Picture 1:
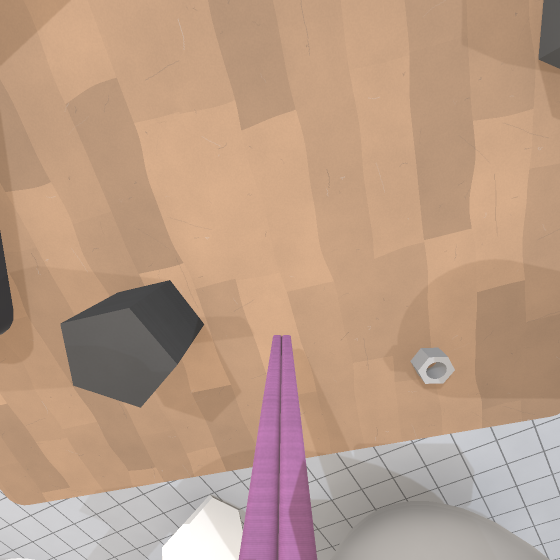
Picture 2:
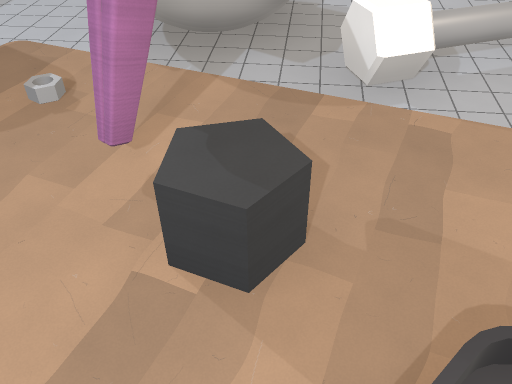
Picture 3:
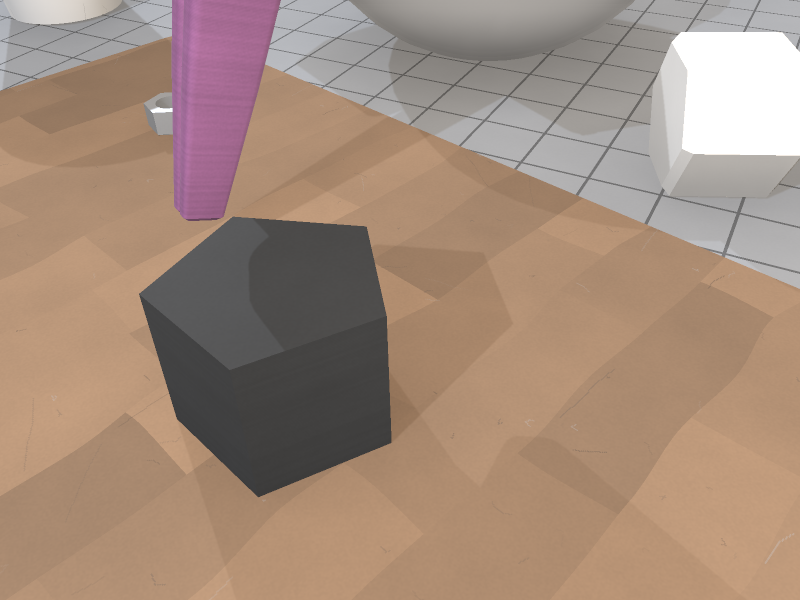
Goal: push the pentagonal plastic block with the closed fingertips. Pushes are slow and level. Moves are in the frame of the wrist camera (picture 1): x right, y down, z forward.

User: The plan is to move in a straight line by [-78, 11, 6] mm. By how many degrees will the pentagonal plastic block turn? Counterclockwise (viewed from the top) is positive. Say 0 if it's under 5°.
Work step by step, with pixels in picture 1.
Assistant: The push goes from [282, 341] to [152, 357].
In picture 1, it goes mostly left.
The center of mass is at [140, 337]. Projected to the push's height, it's at [147, 331].
The push's line passes below the center of mass.
Pushing left, below the center of mass, turns it clockwise.
Answer: -27
